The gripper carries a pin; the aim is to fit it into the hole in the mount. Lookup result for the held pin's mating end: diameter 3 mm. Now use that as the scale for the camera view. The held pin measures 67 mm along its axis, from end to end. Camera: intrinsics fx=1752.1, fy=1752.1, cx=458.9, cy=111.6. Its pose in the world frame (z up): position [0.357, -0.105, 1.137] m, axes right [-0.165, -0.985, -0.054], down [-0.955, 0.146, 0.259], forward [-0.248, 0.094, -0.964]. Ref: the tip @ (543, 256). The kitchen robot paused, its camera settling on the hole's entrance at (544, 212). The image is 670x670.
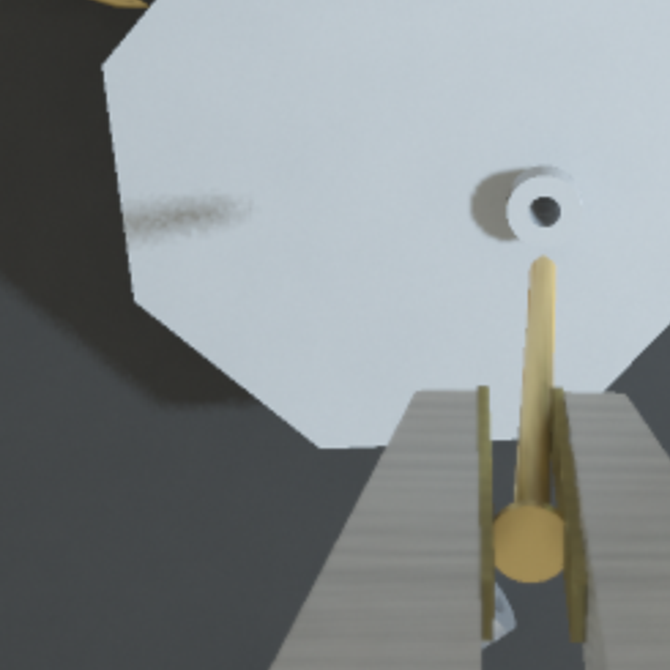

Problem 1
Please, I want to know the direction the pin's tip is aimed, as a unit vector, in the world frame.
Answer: [0.00, -0.01, -1.00]

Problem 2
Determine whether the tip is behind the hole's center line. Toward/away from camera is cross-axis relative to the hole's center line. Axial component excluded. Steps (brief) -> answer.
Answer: Tip at (543, 256), hole at (544, 212)
Gap along the axis ≈ 31.2 mm
Pushed straight in, it lands at (545, 176)
Its miss has a component of 35.4 px toward the viewer
Scale that way ≈ 7.18 px/mm
Offset = 35.4 / 7.18 = 4.9 mm
So: no

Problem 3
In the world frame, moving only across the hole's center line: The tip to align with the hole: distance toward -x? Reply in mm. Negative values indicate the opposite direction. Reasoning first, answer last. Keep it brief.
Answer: Move to the right ≈ 0.0 mm, along [-0.17, -0.99, 0.00]
Move away from the viewer ≈ 4.9 mm, along [-0.99, 0.17, 0.00]
x: 0.0 × -0.17 + 4.9 × -0.99 = -4.9 mm
So: 4.9

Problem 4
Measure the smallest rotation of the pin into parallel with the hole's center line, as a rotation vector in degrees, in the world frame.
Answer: [1, 0, 0]
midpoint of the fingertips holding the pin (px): (519, 411)
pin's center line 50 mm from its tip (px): (534, 449)
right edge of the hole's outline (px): (561, 212)
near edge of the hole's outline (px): (545, 196)
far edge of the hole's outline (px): (544, 227)
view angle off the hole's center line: 18 degrees
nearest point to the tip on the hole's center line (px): (542, 296)
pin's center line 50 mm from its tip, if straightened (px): (539, 449)
